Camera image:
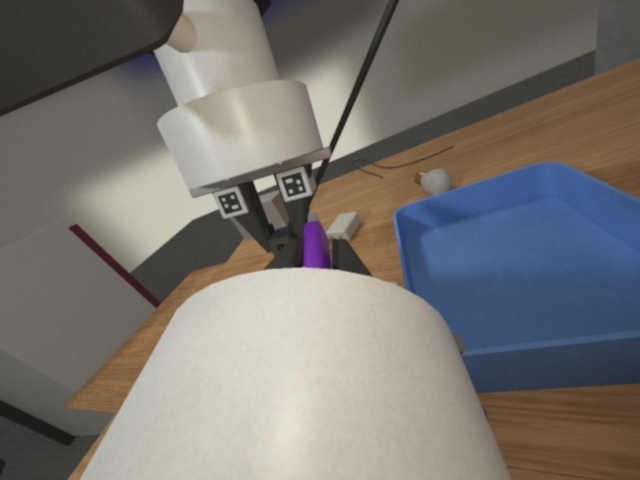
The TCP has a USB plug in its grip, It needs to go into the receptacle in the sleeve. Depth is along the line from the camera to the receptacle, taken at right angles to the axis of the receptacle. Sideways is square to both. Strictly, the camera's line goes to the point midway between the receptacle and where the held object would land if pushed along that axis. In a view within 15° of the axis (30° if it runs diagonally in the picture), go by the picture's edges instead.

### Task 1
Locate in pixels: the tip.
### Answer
(315, 220)

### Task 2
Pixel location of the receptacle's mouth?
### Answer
(283, 253)

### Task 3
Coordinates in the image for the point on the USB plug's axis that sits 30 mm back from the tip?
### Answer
(317, 256)

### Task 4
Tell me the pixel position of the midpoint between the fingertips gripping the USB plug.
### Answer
(318, 247)

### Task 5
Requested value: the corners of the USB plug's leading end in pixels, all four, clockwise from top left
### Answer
(307, 214), (315, 211), (323, 227), (316, 230)

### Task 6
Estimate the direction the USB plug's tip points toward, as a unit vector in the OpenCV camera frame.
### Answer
[-0.06, -0.60, 0.79]

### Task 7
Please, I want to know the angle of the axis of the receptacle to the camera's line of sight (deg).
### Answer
29.5°

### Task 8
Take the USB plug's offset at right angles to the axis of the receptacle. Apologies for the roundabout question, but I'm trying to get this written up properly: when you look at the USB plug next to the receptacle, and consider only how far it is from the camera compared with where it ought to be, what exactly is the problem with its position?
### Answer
It's too close to the camera

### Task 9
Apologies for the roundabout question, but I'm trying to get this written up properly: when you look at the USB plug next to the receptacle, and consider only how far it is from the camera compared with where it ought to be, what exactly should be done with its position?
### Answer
Move it farther from the camera

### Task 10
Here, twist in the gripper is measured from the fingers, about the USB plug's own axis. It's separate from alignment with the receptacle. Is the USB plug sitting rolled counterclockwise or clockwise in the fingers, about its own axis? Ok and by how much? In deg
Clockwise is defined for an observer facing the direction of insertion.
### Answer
Counterclockwise, 22.5°

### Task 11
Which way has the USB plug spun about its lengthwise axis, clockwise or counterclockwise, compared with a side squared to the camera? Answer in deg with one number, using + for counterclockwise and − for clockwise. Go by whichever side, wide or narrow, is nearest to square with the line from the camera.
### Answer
21.7

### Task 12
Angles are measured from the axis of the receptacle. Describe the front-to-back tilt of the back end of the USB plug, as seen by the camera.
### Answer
Leaning away from the camera

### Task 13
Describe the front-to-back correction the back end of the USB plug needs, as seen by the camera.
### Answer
Leaning toward the camera

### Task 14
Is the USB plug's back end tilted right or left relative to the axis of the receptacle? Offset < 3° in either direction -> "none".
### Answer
Right

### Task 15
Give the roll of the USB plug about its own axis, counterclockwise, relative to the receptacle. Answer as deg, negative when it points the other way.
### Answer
6.2
